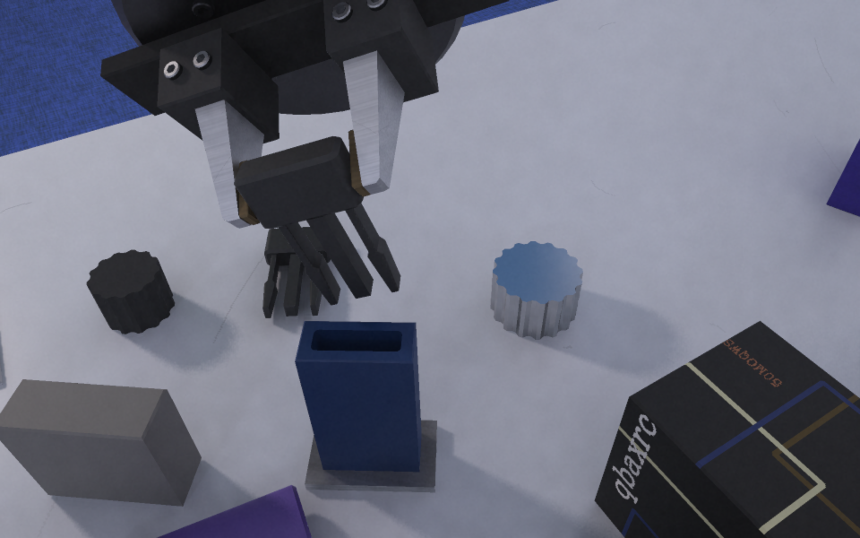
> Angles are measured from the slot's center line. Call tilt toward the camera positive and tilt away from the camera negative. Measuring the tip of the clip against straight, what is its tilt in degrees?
+4°
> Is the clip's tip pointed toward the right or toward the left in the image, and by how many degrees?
Toward the right, 18°
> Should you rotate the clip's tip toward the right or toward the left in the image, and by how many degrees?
Toward the left, 18°
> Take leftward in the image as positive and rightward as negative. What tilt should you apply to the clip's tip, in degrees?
18°
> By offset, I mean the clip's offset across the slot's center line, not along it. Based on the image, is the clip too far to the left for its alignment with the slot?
No
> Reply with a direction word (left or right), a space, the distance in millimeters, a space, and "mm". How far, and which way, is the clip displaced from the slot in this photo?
right 3.8 mm
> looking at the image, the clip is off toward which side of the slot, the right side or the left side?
the right side
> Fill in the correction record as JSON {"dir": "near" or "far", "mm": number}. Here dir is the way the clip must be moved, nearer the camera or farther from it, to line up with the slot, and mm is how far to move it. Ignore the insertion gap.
{"dir": "near", "mm": 13.0}
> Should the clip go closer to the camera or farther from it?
Closer
